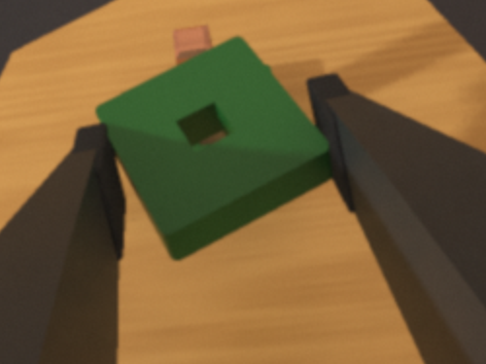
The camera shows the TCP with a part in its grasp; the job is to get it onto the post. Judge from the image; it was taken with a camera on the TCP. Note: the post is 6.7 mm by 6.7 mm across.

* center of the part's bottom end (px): (213, 155)
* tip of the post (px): (191, 39)
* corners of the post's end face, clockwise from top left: (177, 30), (202, 26), (205, 47), (179, 51)
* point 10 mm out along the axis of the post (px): (183, 7)
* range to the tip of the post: 16.2 cm
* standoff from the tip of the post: 2.9 mm
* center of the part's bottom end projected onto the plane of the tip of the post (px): (215, 163)
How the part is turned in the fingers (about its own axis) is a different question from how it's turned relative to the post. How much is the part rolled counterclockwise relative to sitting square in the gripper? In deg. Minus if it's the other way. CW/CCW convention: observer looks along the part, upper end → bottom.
18
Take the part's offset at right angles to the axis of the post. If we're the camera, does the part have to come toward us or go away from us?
away from us
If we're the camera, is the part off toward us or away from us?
toward us
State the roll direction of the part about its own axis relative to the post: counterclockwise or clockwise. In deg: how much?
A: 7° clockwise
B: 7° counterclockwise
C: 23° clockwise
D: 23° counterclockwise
D
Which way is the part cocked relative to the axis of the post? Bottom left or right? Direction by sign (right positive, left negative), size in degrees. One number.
1
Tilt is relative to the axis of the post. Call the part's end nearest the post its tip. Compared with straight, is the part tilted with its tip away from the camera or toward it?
It's tilted with its tip toward the camera.
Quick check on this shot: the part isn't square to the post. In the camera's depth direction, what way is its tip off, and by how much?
Toward the camera, 10°
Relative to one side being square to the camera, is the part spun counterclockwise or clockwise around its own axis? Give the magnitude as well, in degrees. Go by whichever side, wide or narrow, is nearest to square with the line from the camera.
14° counterclockwise
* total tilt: 10°
